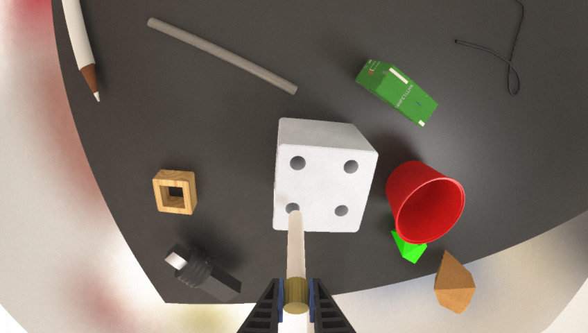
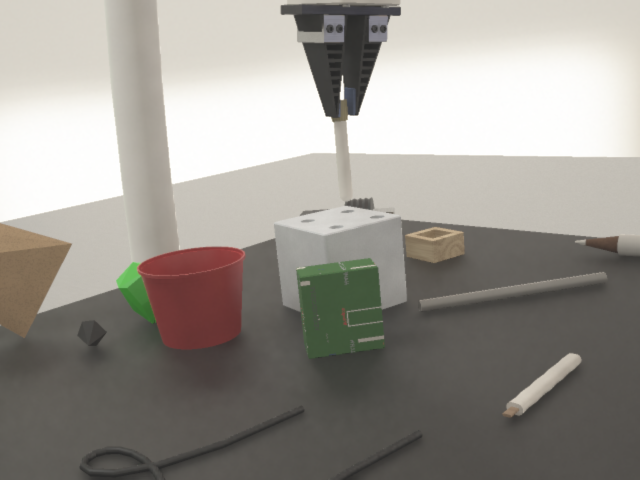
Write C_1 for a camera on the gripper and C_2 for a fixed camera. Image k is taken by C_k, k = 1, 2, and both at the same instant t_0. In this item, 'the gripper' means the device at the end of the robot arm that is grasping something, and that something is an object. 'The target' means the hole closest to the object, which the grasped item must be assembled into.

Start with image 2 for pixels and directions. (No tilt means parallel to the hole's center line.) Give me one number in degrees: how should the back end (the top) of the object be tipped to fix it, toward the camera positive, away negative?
+4°
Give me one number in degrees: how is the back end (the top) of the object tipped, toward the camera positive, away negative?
-4°
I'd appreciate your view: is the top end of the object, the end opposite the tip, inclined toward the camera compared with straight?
No
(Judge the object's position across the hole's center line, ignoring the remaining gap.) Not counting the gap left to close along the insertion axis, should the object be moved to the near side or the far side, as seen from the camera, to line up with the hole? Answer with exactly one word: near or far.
far
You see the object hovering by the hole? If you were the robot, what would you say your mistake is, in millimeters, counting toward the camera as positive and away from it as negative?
+2.7 mm
